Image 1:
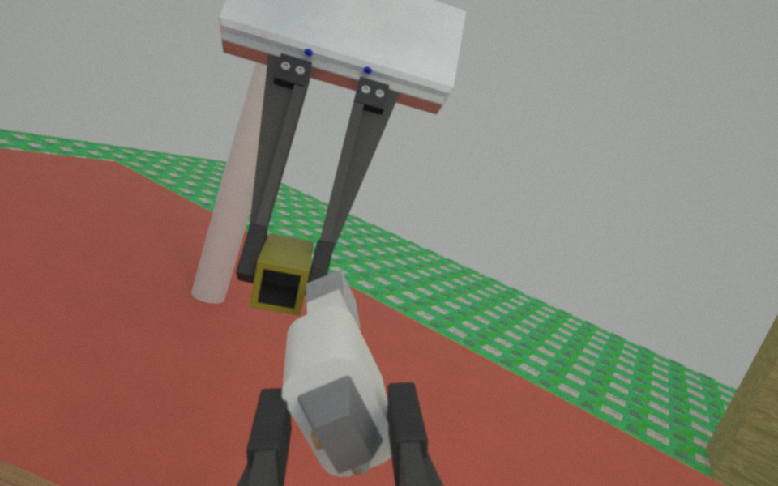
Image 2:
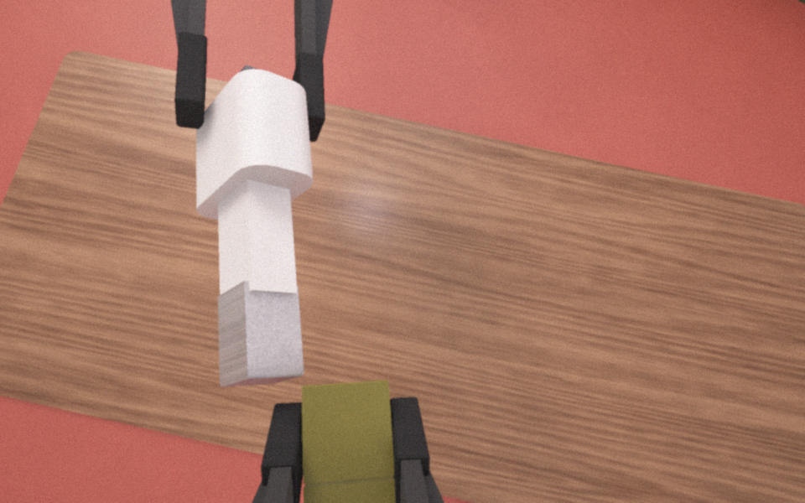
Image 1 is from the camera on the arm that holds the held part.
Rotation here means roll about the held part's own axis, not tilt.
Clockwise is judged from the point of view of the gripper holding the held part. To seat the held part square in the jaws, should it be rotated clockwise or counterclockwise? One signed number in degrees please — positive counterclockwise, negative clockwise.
-22

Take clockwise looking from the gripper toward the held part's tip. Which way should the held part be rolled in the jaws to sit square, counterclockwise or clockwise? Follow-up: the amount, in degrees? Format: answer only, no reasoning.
clockwise, 22°

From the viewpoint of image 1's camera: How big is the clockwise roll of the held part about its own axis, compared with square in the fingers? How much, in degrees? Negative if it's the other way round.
-22

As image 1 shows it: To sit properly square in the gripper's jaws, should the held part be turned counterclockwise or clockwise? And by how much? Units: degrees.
clockwise, 22°
